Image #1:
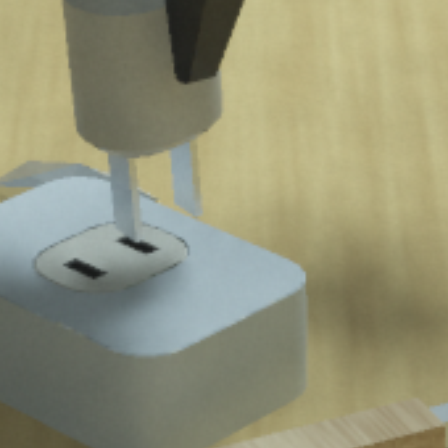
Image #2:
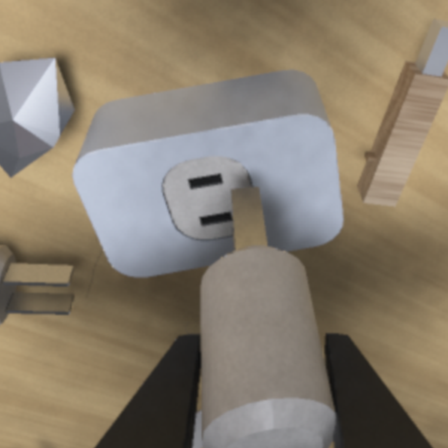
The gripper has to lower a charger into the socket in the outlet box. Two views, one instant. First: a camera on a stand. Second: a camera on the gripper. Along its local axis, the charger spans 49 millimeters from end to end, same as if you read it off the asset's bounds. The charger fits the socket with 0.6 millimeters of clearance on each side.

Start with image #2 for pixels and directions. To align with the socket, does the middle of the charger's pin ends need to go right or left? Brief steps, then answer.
Leading end at (245, 208), socket at (210, 200)
Gap along the axis ≈ 8.4 mm
Pushed straight in, it lands at (243, 183)
Its miss has a component of 33.0 px right
Scale that way ≈ 4.05 px/mm
Offset = 33.0 / 4.05 = 8.1 mm
Final answer: left
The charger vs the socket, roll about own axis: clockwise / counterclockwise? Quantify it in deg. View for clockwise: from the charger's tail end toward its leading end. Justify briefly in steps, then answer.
Across its leading end, its midline runs from (231, 209) to (258, 207)
Matched to the socket, that would run from (231, 211) to (258, 205)
So it's rolled about 9° clockwise
Final answer: 9° clockwise
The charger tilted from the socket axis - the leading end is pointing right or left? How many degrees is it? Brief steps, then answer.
Leading end at (245, 208)
30 mm back along its center line: (258, 335)
If it were straight, that would be at (253, 329)
The difference has a component of 5.4 px right
At about 5.56 px/mm, that's 5.4 / 5.56 = 1.0 mm
Its tail end leans asin(1.0 / 30) = 2° that way, so its leading end points left
Final answer: 2° left
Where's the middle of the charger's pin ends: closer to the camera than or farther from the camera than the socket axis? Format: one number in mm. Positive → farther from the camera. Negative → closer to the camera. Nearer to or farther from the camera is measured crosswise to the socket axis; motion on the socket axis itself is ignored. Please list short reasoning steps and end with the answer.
Image #2: leading end at (245, 208), socket at (210, 200)
Image #1: leading end at (159, 223), socket at (111, 256)
Let g be the gap along the axis, d the offset away from image #2's camera, and s the offset to the right in image #2
s ≈ 8.1 mm
In image #2 it looks 1.9 mm out along the axis: 0.68 g + 0.73 d - 0.03 s = 1.9
In image #1 it looks 5.5 mm out along the axis: 0.89 g - 0.25 d - 0.39 s = 5.5
Solving: g = 8.4 mm, d = -4.9 mm
Final answer: -4.9
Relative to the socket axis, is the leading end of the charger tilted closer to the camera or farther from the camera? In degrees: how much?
4° closer
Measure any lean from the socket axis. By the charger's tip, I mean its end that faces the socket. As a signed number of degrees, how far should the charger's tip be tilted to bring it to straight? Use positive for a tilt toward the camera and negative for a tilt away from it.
-4°
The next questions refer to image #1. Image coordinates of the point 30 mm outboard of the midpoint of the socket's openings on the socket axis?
(103, 101)
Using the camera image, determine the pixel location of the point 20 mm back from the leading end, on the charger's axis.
(150, 122)
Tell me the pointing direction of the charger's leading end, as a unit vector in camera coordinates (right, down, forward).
[-0.01, 0.81, 0.58]
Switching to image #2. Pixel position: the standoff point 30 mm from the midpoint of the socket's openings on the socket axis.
(209, 308)
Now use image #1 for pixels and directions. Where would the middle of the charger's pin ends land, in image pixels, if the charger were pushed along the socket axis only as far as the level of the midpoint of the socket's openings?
(160, 265)
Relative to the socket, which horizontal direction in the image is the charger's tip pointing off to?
Right
